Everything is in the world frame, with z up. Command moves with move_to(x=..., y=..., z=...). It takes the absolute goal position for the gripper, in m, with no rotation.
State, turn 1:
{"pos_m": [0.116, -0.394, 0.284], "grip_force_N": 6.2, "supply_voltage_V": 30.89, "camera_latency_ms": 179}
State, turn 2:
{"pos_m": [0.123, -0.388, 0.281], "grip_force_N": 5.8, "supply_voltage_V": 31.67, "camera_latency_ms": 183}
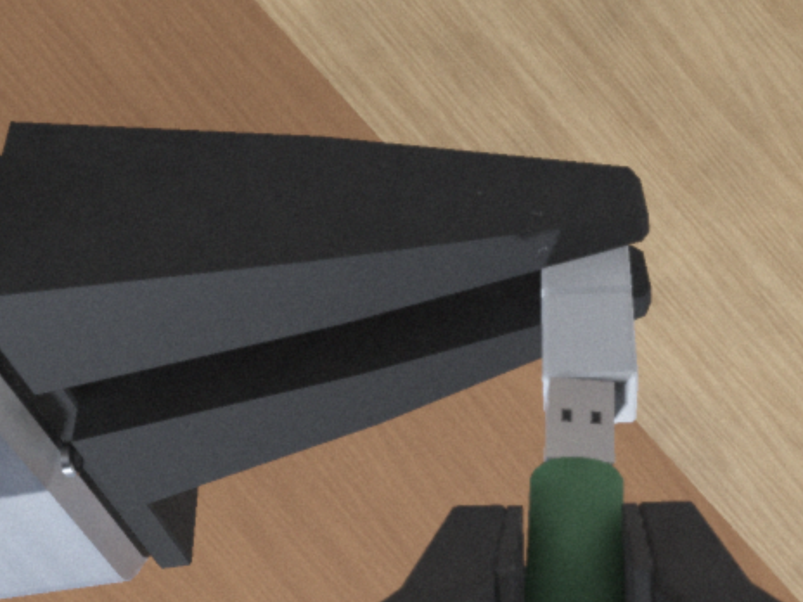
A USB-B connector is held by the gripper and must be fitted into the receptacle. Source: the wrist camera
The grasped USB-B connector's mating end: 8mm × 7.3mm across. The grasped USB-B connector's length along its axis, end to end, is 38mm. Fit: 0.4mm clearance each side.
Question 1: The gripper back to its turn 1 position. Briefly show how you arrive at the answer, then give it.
Now at [0.123, -0.388, 0.281]
Move by [-0.007, -0.006, 0.003]
x: 0.123 - 0.007 = 0.116
y: -0.388 - 0.006 = -0.394
z: 0.281 + 0.003 = 0.284
=> move_to(x=0.116, y=-0.394, z=0.284)
